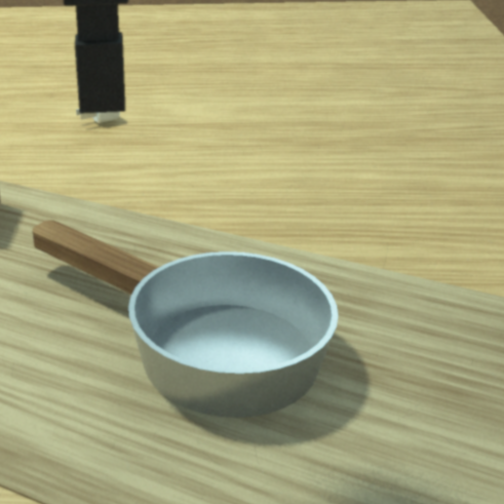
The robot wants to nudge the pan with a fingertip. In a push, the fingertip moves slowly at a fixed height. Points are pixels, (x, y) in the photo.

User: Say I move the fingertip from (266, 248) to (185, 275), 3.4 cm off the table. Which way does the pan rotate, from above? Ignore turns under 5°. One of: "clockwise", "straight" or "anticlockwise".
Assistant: anticlockwise
